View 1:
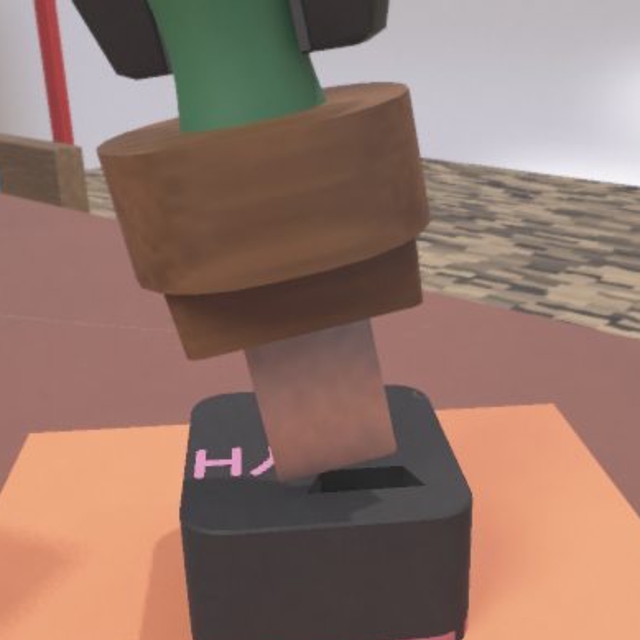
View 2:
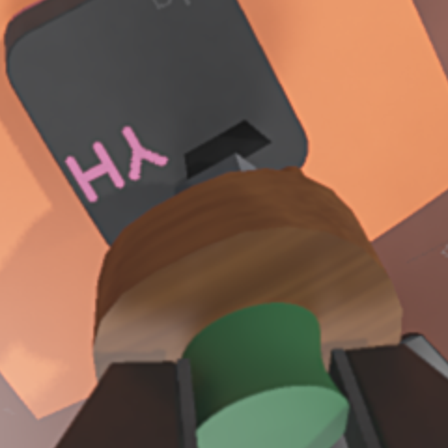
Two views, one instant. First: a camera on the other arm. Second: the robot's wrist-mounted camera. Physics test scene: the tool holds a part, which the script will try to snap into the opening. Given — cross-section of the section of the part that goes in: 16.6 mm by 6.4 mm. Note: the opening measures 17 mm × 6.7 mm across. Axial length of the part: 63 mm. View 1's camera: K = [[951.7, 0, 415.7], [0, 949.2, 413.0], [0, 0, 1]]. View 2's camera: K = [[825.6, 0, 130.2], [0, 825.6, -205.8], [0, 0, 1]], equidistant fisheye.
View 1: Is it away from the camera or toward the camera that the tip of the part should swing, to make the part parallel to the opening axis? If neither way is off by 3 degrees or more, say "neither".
neither
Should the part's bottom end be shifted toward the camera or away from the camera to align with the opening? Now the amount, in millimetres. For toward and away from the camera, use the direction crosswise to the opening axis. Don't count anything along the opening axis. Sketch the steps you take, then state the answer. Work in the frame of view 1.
View 1: tip at (335, 458), opening at (364, 478)
View 2: tip at (214, 183), opening at (222, 151)
Let g be the gap along the axis, d the offset away from view 1's camera, and s the offset to the right in view 1
s ≈ -4.0 mm
In view 1 it looks 2.9 mm out along the axis: 0.88 g + 0.47 d + 0.01 s = 2.9
In view 2 it looks 3.4 mm out along the axis: 0.42 g - 0.87 d + 0.23 s = 3.4
Solving: g = 4.8 mm, d = -2.7 mm
Answer: Away, 2.7 mm
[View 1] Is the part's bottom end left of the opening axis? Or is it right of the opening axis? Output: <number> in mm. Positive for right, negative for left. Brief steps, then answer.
Tip at (335, 458), opening at (364, 478)
Gap along the axis ≈ 4.7 mm
Pushed straight in, it lands at (336, 488)
Its miss has a component of 28.3 px left
Scale that way ≈ 7.03 px/mm
Offset = 28.3 / 7.03 = 4.0 mm
Answer: -4.0
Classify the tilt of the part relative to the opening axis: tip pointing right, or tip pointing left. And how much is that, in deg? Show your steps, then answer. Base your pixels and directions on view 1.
Tip at (335, 458)
50 mm back along its center line: (247, 88)
If it were straight, that would be at (325, 80)
The difference has a component of 77.8 px left
At about 8.58 px/mm, that's 77.8 / 8.58 = 9.1 mm
Its back end leans asin(9.1 / 50) = 10° that way, so its tip points right
Answer: Right, 10 degrees
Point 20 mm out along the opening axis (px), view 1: (362, 348)
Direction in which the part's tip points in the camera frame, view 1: [0.17, 0.89, 0.43]
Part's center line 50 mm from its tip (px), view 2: (253, 366)
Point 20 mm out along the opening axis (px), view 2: (257, 193)
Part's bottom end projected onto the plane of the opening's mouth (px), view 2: (207, 174)
